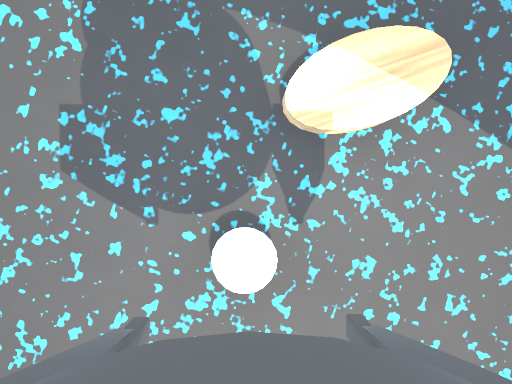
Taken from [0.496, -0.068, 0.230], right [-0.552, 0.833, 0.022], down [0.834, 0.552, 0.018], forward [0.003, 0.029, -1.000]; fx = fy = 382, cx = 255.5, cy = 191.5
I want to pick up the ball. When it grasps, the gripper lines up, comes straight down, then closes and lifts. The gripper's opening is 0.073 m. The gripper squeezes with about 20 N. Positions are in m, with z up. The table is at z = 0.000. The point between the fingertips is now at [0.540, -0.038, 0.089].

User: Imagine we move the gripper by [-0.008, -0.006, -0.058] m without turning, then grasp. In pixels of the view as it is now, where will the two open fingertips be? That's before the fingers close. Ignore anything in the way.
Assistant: [176, 266] and [316, 265]

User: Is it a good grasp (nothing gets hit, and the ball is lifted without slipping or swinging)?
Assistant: No
